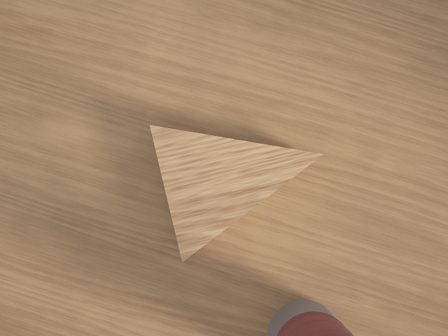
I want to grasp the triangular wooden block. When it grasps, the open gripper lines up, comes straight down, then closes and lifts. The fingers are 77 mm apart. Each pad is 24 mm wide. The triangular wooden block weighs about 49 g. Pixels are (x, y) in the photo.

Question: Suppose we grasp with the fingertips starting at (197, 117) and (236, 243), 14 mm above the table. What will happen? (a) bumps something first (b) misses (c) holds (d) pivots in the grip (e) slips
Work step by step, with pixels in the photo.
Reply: Way in: clear.
The fingers overlap it by 10 mm from their tips.
Width at the pads: 60 mm
Once gripped, the pads press on it about 25° from head-on.
Weight: about 49 g
Center of mass: (216, 179), 2 mm horizontally from the middle of where it's gripped
The pads can hold that.
Answer: c
